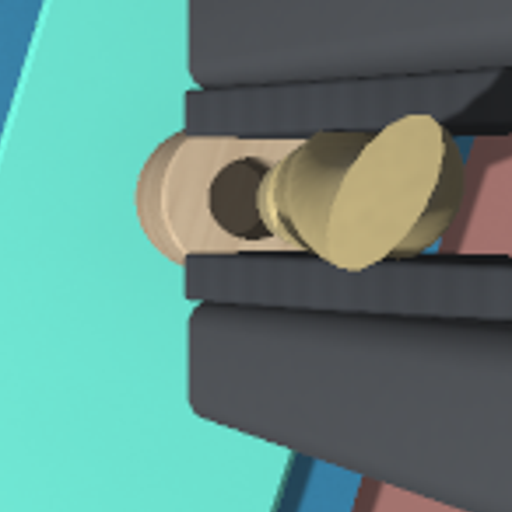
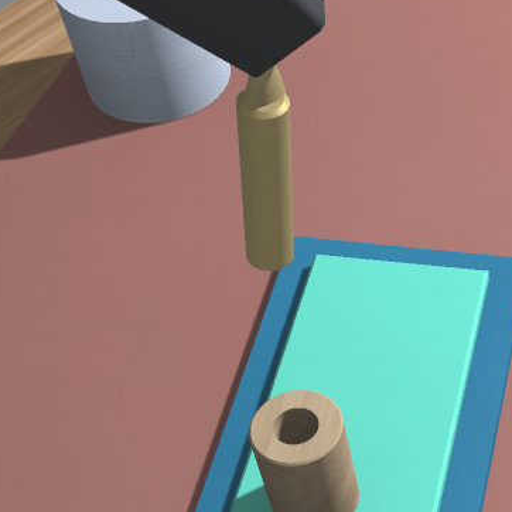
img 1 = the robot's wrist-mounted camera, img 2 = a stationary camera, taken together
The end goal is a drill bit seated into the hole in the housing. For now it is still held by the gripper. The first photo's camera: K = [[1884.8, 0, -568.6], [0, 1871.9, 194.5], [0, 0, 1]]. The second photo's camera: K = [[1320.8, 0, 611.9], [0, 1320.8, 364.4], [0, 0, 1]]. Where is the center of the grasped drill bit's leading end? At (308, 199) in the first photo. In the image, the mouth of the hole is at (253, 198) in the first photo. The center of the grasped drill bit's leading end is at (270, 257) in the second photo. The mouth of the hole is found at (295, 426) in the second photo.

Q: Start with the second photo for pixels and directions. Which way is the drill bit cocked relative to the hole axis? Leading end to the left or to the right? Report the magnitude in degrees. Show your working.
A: Leading end at (270, 257)
30 mm back along its center line: (263, 105)
If it were straight, that would be at (231, 105)
The difference has a component of 30.6 px to the right
At about 7.59 px/mm, that's 30.6 / 7.59 = 4.0 mm
Its tail end leans asin(4.0 / 30) = 8° that way, so its leading end points to the left
Answer: left, 8 degrees
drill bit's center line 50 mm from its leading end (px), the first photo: (352, 195)
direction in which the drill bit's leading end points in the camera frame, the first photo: [0.39, 0.01, 0.92]
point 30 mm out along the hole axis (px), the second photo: (266, 317)
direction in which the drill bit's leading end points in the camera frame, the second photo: [-0.17, 0.62, 0.76]
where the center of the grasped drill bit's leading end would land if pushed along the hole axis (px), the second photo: (312, 423)
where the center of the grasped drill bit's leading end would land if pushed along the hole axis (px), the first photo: (221, 198)
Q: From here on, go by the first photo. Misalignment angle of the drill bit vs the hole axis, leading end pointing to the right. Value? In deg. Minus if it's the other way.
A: 8
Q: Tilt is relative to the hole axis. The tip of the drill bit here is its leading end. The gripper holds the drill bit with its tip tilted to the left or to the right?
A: The tip is tilted to the right.
